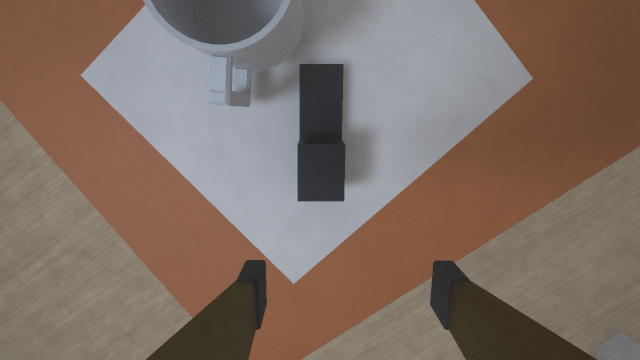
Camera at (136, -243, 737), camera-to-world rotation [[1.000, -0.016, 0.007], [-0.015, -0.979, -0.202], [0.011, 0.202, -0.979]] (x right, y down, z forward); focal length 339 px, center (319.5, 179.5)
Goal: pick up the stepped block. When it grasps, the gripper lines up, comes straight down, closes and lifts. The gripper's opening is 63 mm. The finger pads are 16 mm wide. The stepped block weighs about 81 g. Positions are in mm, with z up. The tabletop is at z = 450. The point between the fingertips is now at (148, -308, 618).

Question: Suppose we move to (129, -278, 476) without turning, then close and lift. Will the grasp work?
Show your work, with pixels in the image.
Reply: Open fingertips: (266, 156) and (348, 156)
Their height above the table: 26 mm
Way in: clear.
The fingers overlap it by 21 mm from their tips.
Width at the pads: 33 mm
Once gripped, the pads press on it head-on.
Weight: about 81 g
Center of mass: (320, 151), 3 mm horizontally from the middle of where it's gripped
The pads can hold that.
Answer: Yes.
